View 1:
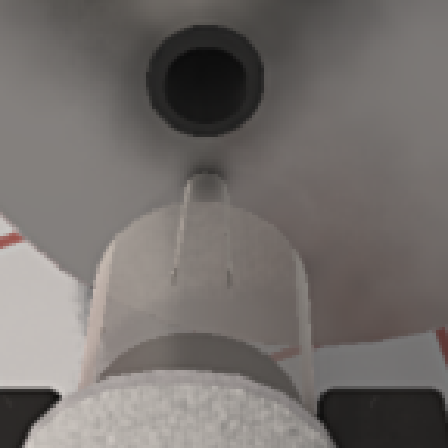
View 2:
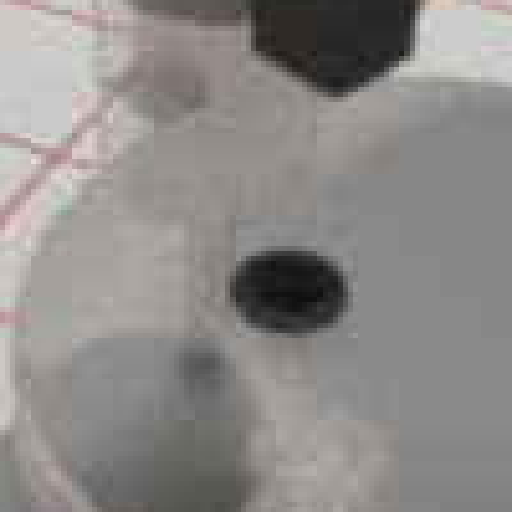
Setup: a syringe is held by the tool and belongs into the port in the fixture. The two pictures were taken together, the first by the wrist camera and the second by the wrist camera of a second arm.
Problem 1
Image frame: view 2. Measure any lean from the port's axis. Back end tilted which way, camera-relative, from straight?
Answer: Away from the camera.
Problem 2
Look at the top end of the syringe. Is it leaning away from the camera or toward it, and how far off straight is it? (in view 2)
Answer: Away from the camera, 3 degrees
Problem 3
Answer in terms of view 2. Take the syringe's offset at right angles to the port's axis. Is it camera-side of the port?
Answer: Yes.
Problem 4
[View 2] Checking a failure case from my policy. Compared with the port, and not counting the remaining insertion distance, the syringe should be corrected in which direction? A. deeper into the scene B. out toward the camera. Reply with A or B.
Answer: A
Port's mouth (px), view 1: [205, 86]
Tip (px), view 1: [206, 192]
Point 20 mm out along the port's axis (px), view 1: [208, 180]
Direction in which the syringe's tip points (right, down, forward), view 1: [0.04, -0.57, 0.82]
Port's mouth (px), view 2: [289, 283]
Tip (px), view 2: [202, 338]
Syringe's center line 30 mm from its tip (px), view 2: [208, 89]
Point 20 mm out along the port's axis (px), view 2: [298, 132]
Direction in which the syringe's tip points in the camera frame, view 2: [0.00, 0.82, 0.57]
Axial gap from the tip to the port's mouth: 0.3 mm
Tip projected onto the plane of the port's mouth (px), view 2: [202, 340]
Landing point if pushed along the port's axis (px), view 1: [206, 191]
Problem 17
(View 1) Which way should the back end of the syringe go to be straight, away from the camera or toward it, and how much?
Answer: Away from the camera, 2 degrees.
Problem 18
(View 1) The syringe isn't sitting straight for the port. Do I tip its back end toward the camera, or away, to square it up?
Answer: Away
